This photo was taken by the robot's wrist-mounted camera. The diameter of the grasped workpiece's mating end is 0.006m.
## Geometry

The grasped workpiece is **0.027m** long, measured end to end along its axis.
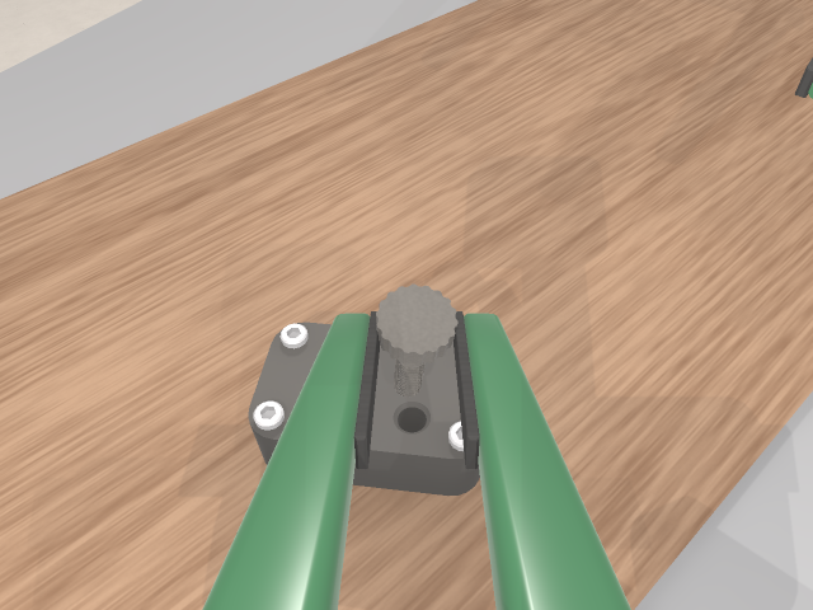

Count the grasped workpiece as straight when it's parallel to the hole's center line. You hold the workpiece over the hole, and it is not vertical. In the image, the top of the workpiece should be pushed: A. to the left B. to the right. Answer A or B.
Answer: A

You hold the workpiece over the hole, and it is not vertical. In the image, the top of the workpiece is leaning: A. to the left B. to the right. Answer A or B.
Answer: B

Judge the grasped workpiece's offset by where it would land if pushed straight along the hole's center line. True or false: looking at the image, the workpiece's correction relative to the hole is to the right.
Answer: True

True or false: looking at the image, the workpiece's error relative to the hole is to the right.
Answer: False

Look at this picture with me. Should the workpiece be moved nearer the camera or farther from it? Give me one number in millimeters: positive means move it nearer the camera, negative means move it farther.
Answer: -1.2 mm

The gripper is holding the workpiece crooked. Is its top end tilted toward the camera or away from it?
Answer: toward

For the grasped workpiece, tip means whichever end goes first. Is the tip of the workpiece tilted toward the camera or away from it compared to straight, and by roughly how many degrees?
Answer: Away from the camera, 8°
